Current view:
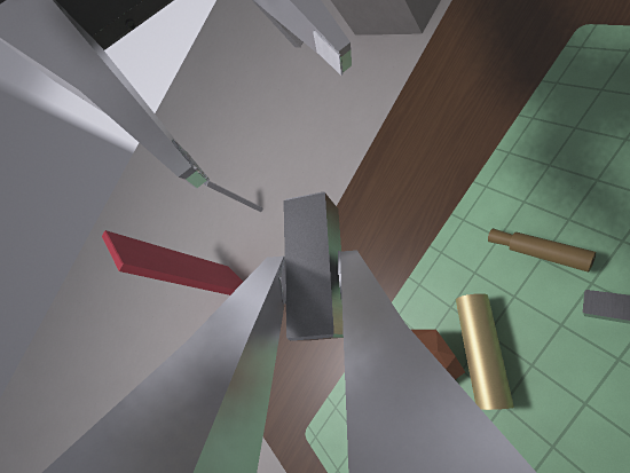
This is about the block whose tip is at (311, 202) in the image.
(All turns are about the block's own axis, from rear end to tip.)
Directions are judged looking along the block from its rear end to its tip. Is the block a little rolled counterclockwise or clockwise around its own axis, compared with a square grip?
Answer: counterclockwise

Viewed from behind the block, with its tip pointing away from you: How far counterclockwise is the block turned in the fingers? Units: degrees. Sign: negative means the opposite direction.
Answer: 15

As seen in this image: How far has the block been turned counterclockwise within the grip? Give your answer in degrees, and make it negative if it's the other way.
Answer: 15
